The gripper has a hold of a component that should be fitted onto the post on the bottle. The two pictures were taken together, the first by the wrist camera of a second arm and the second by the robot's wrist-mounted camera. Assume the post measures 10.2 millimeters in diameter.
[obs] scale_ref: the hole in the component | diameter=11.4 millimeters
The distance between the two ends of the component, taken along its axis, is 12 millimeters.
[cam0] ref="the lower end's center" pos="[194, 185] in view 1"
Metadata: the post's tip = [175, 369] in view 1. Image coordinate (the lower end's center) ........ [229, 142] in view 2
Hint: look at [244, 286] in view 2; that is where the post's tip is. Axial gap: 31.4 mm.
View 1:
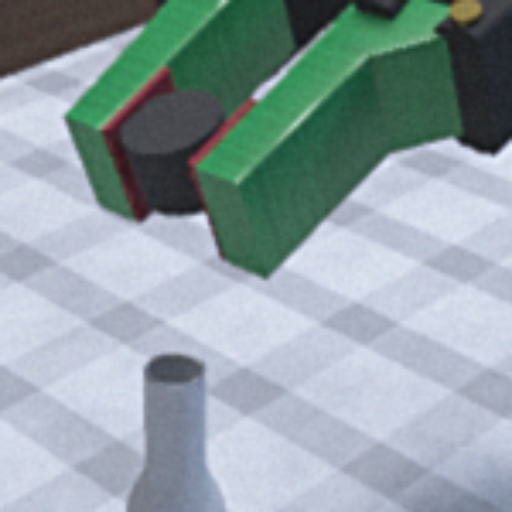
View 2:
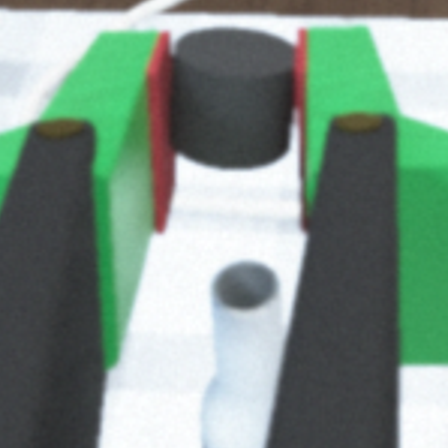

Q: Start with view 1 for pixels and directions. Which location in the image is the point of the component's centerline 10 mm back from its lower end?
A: [175, 133]

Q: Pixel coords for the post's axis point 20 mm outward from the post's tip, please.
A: [174, 260]

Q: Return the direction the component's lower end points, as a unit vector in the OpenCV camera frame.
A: [0.31, 0.79, 0.53]

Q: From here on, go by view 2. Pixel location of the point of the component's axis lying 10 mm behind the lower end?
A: [235, 67]

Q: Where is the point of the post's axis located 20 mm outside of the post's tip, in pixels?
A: [237, 182]

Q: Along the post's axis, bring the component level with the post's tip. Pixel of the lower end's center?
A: [242, 312]

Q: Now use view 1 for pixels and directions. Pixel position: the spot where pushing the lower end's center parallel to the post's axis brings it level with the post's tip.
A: [194, 357]

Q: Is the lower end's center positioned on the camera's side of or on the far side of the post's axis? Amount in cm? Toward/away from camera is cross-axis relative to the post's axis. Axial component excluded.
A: Far side, 0.3 cm

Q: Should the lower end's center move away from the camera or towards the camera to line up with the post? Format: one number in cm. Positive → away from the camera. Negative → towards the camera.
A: -0.3

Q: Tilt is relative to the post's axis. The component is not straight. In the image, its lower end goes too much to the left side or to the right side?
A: right

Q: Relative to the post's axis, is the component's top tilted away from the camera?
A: No

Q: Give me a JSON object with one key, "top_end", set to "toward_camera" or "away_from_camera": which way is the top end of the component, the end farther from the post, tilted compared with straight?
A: {"top_end": "toward_camera"}

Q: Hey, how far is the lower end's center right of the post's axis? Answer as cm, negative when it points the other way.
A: 0.3

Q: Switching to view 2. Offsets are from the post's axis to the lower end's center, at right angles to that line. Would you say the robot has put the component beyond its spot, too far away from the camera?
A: No

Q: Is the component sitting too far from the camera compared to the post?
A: No

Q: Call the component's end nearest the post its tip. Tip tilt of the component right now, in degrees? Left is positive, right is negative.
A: +8°

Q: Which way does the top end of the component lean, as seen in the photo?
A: Right
